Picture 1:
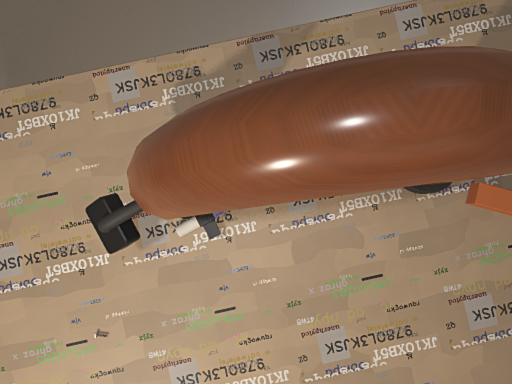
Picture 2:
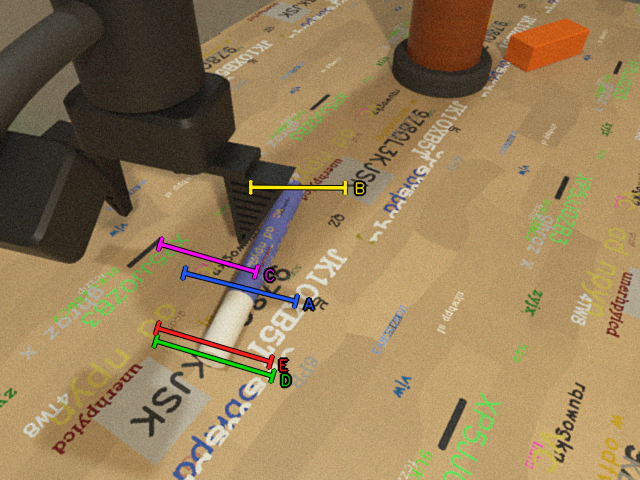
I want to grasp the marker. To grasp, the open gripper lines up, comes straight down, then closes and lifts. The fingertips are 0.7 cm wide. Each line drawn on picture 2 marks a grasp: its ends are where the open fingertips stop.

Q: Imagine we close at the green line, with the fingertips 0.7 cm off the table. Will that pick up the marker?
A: Yes
